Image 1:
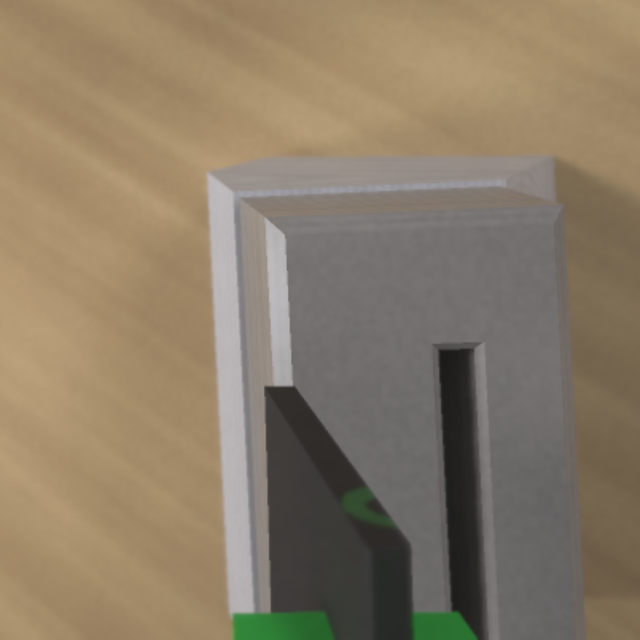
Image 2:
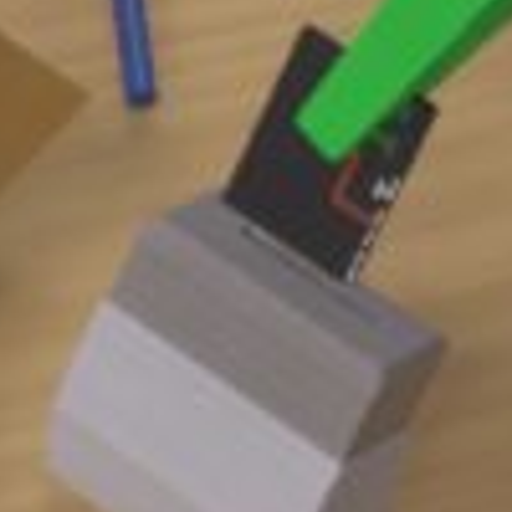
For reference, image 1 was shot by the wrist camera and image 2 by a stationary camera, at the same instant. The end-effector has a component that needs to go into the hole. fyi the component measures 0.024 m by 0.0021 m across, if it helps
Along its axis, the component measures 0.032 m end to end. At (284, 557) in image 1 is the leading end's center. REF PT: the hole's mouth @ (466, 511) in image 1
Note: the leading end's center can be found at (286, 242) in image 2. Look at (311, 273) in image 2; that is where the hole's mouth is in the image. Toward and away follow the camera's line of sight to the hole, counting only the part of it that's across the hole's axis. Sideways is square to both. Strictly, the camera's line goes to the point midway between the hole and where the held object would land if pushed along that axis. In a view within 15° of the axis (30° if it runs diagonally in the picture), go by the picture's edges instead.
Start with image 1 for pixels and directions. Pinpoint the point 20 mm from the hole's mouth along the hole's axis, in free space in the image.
(563, 619)

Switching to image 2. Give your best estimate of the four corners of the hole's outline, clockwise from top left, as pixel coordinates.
(243, 231), (251, 227), (380, 315), (372, 319)

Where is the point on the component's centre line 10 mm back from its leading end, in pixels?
(312, 188)

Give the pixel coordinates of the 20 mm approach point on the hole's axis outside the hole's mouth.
(364, 167)

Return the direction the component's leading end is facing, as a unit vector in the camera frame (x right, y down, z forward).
[-0.31, 0.82, 0.48]

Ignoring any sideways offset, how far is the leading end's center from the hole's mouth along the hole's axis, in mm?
9.8 mm

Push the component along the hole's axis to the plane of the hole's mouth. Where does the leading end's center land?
(260, 295)

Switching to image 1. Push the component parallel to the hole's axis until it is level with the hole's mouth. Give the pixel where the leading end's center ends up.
(262, 510)

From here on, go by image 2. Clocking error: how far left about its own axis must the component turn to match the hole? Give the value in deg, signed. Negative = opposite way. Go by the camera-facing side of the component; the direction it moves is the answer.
-1

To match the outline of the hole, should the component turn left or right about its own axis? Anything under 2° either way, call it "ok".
ok

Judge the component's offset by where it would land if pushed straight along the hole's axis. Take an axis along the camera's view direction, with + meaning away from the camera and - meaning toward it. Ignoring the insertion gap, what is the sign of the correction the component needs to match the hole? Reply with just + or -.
+

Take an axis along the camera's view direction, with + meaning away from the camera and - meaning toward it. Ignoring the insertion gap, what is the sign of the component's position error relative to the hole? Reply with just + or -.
-

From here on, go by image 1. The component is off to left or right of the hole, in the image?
Left

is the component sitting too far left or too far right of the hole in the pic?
too far left

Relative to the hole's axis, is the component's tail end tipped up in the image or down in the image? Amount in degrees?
0°

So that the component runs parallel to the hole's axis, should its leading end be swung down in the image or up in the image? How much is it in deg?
0°
